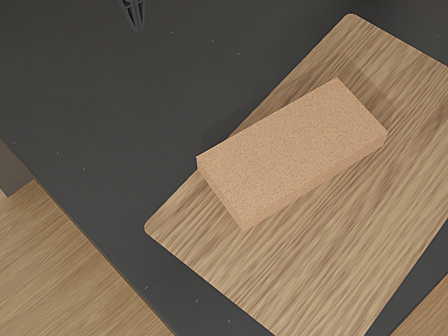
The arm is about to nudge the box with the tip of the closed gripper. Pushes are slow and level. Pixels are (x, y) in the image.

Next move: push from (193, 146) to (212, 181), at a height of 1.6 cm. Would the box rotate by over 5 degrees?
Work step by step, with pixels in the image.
In the image, it goes mostly down.
The center of mass is at (292, 151).
The push's line passes left of the center of mass.
Pushing down, left of the center of mass, turns it counterclockwise.
Answer: Yes.
